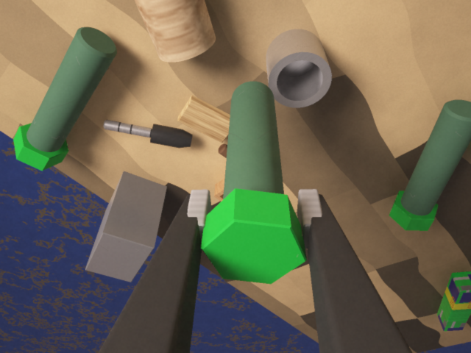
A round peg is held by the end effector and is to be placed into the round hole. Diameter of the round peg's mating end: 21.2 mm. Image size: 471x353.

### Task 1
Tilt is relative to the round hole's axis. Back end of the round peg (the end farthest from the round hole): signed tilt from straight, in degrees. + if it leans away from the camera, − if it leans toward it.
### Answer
-5°

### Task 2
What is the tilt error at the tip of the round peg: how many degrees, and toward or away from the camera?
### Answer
5° away from the camera

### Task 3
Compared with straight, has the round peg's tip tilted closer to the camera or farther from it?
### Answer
Farther from the camera.

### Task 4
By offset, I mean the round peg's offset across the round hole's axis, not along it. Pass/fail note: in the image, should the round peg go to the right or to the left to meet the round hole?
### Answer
To the right
